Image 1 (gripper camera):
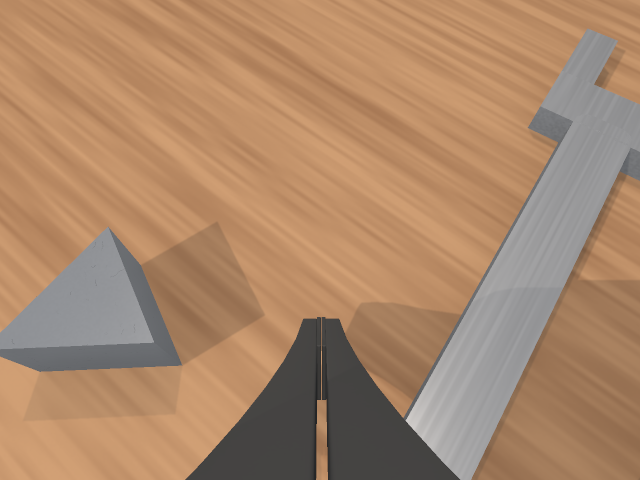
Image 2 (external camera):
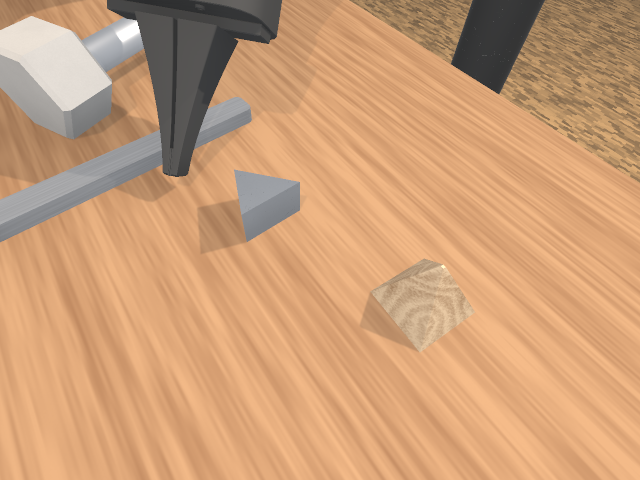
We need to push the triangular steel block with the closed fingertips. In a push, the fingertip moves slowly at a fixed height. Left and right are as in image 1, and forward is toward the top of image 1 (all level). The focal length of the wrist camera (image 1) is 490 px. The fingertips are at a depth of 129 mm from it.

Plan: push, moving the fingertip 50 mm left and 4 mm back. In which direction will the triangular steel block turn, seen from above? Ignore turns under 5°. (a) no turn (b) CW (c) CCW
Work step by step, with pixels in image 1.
The push goes from (321, 341) to (130, 358).
In image 1, it goes mostly left.
The center of mass is at (104, 318).
The push's line passes below the center of mass.
Pushing left, below the center of mass, turns it clockwise.
Answer: b
